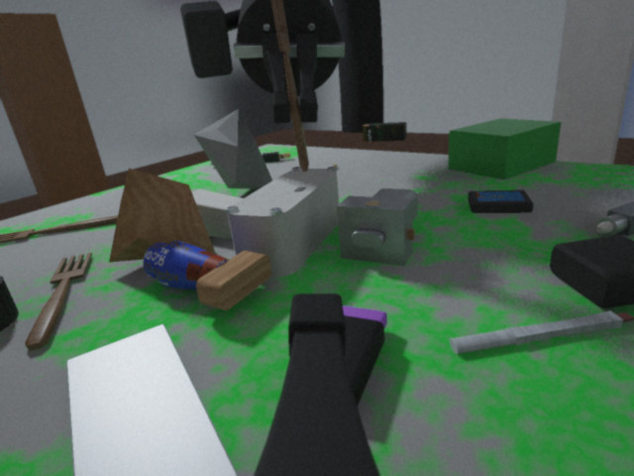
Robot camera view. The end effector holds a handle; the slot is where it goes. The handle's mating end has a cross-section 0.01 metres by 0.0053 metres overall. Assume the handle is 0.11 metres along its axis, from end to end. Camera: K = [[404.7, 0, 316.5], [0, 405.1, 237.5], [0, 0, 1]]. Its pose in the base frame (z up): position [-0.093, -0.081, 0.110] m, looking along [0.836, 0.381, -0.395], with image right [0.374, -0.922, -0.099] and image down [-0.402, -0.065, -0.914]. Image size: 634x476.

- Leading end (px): x=305, y=170
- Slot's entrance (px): x=300, y=189
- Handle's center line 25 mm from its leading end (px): x=298, y=132
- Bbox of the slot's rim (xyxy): [293, 186, 306, 192]
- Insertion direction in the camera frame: [0.10, 0.91, 0.39]
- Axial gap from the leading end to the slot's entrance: 8 mm
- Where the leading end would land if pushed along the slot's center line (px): x=306, y=182
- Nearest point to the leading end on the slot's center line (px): x=298, y=177
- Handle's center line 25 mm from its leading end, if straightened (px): x=301, y=132
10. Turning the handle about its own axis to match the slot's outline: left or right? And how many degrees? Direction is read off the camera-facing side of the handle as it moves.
Unclear from this view: probably between 34 degrees left and 2 degrees left. I'd look again from closer, or from another side.
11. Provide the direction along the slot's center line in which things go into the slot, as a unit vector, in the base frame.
[0.00, 0.00, -1.00]
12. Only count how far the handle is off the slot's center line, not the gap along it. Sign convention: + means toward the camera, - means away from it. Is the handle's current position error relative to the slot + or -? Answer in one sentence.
The error is -.
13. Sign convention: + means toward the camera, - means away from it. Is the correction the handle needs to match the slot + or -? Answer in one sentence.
The correction is +.
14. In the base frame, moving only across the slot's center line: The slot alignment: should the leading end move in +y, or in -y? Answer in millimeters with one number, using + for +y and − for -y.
-2
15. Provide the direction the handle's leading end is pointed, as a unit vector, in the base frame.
[-0.03, -0.07, -1.00]
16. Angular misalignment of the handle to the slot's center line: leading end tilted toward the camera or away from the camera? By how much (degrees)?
Toward, 3 degrees
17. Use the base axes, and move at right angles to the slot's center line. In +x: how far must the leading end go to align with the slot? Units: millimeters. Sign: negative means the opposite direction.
-16
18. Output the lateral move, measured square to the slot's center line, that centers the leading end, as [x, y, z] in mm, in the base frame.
[-15.8, -2.4, 0.0]
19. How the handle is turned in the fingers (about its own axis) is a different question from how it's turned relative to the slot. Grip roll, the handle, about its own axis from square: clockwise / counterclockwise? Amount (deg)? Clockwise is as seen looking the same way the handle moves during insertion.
Can't tell exactly from this view: probably between 24 degrees clockwise and 7 degrees counterclockwise. A closer look or another angle would help.
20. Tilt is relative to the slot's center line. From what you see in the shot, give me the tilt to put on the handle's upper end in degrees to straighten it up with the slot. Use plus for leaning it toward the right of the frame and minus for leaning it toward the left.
3°
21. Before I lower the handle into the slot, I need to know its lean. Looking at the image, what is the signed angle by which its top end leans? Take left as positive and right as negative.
3°
